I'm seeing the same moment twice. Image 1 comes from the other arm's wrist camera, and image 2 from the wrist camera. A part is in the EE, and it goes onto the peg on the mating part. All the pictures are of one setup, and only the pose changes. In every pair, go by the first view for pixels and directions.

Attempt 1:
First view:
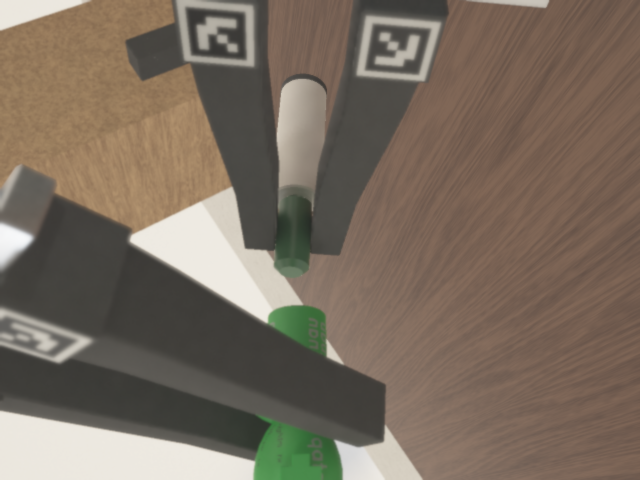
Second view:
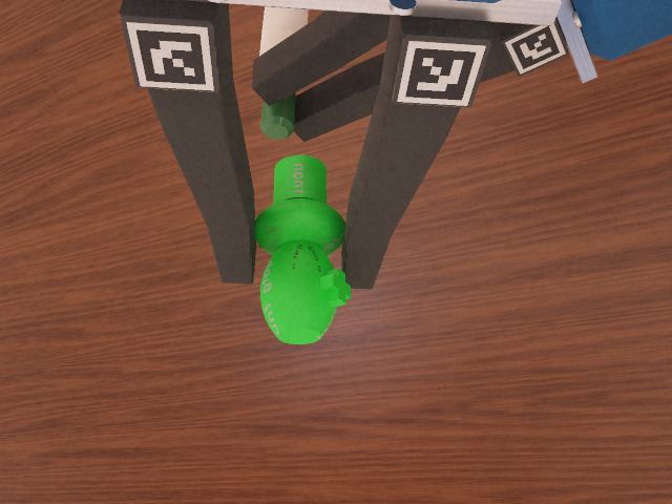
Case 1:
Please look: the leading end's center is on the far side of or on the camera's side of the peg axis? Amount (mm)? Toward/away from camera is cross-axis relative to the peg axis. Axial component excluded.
9.1 mm to the camera's side

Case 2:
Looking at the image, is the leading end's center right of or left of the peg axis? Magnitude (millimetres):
2.7 mm right

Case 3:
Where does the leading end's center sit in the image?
[296, 316]

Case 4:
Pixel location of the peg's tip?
[290, 272]

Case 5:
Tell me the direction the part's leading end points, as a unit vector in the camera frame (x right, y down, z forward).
[-0.03, -0.86, 0.50]

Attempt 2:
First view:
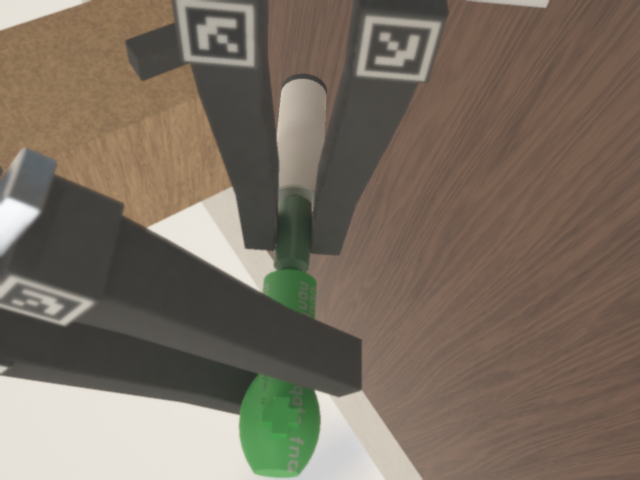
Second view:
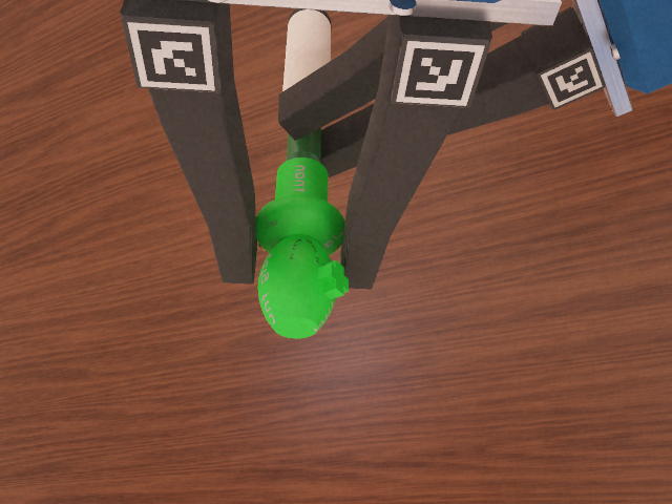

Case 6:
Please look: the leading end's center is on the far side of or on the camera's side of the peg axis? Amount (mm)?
0.0 mm

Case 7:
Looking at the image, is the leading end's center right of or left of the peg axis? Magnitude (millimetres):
0.0 mm

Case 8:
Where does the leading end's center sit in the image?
[290, 281]

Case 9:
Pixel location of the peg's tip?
[290, 272]

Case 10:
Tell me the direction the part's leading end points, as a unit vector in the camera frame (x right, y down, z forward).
[0.04, -0.86, 0.52]
